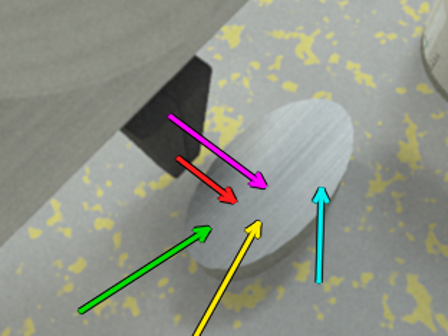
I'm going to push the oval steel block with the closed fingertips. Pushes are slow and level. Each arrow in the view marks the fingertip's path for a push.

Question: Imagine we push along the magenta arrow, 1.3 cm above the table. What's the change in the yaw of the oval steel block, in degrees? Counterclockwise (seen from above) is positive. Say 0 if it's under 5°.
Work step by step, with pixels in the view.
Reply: The push goes from (170, 116) to (263, 185).
In the view, it goes mostly right.
The center of mass is at (272, 190).
The push's line passes through the center of mass.
Pushing right, through the center of mass, slides it with almost no turn.
Answer: 0
